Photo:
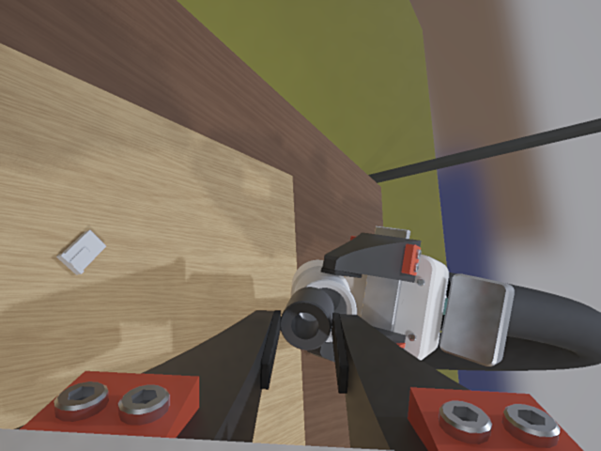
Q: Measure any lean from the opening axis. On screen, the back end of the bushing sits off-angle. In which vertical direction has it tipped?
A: Down

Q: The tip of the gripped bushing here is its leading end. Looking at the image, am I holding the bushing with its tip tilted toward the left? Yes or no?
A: No

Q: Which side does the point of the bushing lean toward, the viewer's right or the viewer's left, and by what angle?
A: The viewer's right, 9°

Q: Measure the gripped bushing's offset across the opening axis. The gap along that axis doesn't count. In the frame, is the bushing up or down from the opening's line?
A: It's up from the line in the frame.

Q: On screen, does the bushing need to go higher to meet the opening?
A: No

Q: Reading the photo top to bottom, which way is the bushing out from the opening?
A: Toward the top

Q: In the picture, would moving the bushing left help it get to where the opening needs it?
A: No
